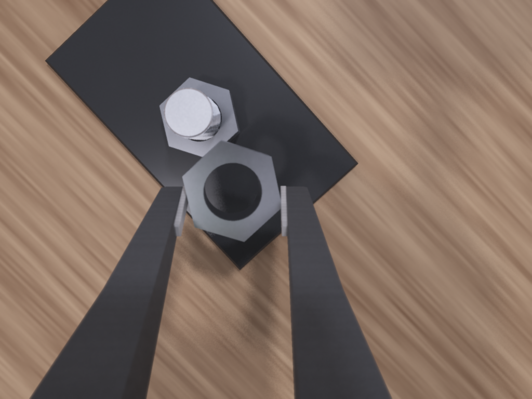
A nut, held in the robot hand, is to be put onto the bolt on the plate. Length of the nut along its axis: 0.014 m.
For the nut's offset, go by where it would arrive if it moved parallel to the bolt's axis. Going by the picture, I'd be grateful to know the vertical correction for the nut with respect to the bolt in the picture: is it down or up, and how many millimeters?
Up, 22.9 mm

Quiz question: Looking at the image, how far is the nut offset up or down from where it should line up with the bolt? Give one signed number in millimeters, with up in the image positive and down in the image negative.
-22.9 mm

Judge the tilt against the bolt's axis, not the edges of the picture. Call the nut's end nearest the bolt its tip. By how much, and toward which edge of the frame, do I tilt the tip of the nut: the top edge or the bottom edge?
2.9° toward the bottom edge

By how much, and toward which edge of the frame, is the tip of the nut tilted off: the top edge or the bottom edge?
2.9° toward the top edge
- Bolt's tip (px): (188, 112)
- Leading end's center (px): (231, 186)
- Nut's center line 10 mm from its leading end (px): (232, 190)
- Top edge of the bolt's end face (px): (187, 89)
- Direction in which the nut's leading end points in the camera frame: [-0.09, -0.14, 0.99]
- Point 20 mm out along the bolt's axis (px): (176, 106)

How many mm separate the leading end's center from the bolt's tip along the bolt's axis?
Unclear from nearly end-on: roughly 0 to 16 mm. A look from the side would help.
